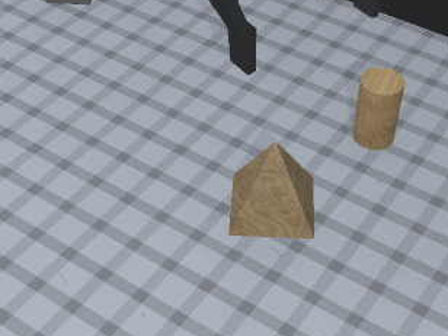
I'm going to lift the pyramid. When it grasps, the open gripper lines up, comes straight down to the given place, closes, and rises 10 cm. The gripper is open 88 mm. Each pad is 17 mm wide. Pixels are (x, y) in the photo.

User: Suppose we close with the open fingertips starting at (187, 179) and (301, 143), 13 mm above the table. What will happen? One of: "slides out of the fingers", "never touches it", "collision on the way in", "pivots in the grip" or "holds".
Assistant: slides out of the fingers
